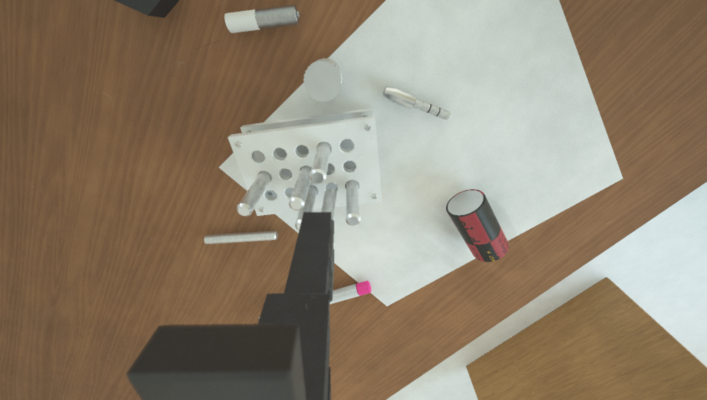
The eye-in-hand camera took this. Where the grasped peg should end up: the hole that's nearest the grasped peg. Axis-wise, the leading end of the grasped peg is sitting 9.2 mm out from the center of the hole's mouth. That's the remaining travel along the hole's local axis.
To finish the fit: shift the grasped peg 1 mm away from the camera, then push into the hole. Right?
No. Tilt the grasped peg's back end 3 deg towards the camera, pivoting on its tip. Then make that move, and slide it straight in.
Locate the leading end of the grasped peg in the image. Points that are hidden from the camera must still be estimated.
(330,193)
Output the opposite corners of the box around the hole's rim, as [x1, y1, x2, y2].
[325, 183, 337, 194]
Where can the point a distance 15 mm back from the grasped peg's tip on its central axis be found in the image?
(329,204)
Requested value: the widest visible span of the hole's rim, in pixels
12 px
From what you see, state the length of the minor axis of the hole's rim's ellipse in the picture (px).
11 px
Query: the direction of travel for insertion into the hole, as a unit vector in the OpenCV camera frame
[-0.02, -0.51, 0.86]
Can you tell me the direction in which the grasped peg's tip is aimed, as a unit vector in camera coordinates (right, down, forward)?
[0.01, -0.55, 0.84]
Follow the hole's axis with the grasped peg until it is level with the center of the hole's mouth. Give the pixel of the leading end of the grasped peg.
(331,187)
